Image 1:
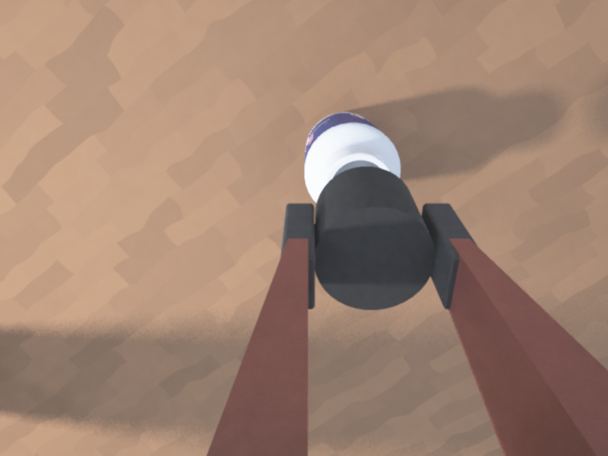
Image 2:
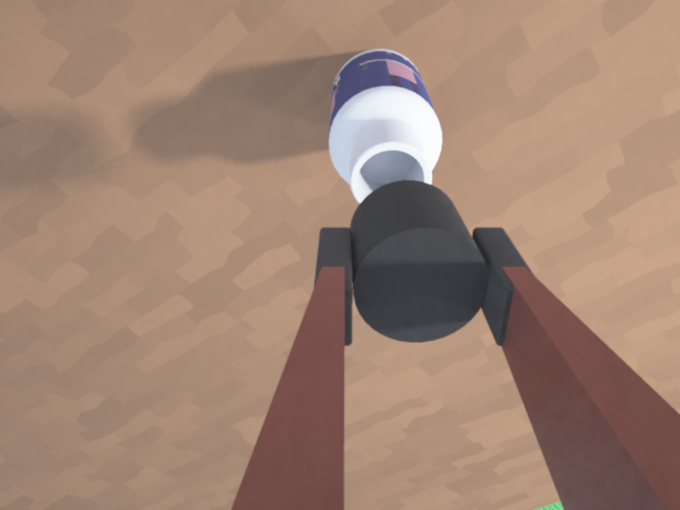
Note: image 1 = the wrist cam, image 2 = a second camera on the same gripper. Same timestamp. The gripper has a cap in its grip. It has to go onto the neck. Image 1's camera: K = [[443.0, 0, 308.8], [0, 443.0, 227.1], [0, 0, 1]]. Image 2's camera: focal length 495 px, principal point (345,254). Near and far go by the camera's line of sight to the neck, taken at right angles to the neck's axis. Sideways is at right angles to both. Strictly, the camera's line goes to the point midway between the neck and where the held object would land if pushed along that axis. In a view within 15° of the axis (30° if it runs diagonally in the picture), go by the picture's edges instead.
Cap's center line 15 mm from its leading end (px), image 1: (368,234)
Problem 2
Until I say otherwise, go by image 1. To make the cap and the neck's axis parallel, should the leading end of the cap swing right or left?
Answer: Left
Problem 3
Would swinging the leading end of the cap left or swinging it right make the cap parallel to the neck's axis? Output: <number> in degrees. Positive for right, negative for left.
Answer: -4
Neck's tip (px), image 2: (390,181)
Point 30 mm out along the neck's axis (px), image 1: (369,213)
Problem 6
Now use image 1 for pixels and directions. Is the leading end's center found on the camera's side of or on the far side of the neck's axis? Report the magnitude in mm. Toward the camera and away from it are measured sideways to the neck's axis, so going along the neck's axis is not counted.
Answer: Camera's side, 0.8 mm
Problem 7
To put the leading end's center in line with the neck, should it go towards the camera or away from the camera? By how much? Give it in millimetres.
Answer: Away, 0.8 mm
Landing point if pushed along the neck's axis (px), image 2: (395,181)
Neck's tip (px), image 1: (359,188)
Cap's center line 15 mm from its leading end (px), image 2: (412,258)
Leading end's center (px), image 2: (404,232)
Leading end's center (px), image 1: (364,212)
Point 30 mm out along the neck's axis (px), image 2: (398,231)
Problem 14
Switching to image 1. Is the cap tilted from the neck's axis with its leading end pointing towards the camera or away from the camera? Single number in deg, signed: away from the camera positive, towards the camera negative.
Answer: -7
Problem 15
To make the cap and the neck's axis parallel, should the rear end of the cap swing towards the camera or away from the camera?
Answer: Towards
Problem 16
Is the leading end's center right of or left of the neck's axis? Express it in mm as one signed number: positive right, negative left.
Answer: -1.5
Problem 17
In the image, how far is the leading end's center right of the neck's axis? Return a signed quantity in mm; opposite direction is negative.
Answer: -1.5
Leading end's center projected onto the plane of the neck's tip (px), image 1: (354,188)
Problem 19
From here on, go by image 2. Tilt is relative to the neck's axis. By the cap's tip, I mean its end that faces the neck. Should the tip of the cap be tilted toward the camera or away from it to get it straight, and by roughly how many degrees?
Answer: Toward the camera, 7°
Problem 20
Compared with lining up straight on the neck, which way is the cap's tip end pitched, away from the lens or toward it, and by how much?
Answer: Away from the lens, 7°
